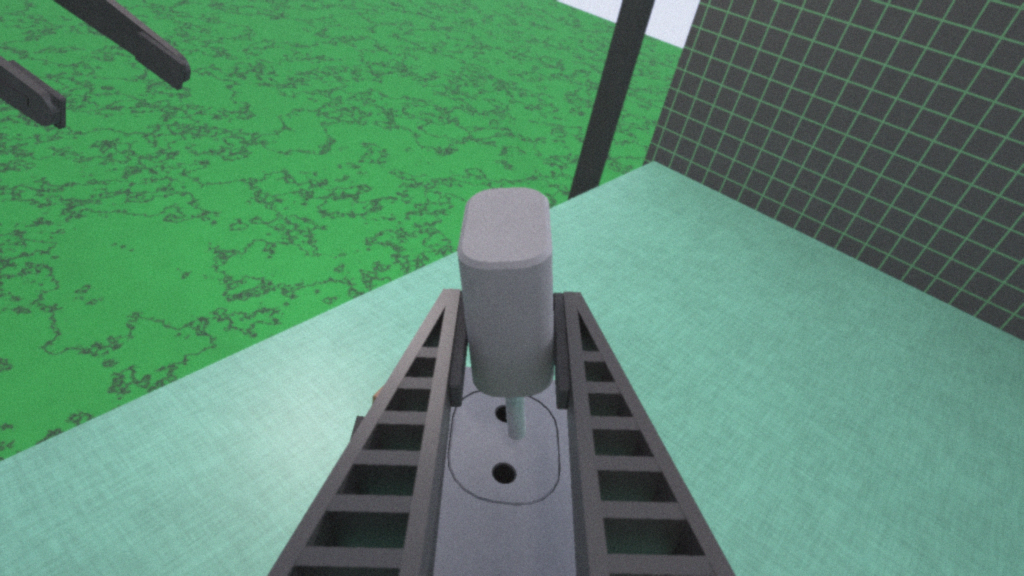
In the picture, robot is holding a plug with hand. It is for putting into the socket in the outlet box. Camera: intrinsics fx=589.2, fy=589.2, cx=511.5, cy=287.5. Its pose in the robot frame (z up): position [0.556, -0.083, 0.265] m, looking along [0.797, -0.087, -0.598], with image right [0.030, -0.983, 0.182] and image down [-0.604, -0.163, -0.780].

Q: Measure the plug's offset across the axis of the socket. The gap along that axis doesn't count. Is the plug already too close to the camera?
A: No
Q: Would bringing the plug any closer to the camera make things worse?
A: No
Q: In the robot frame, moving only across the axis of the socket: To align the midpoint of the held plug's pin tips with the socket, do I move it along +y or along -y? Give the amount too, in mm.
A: +y, 1.1 mm
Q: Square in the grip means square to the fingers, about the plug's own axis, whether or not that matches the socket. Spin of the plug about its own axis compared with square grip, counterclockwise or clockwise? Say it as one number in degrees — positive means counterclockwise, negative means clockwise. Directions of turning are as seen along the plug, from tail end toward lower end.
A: 0
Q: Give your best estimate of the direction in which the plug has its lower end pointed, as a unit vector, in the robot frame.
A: [-0.04, -0.23, -0.97]
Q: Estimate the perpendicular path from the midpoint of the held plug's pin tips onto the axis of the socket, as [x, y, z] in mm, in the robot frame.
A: [-3.4, 1.1, 0.0]
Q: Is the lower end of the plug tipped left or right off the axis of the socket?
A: right
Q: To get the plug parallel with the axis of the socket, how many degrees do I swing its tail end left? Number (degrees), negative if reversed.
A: -14
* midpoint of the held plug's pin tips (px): (517, 405)
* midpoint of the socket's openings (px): (505, 441)
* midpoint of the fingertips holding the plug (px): (511, 301)
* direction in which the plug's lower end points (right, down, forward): [0.05, 0.82, 0.57]
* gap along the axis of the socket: 10.7 mm
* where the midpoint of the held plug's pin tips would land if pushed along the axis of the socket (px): (509, 432)
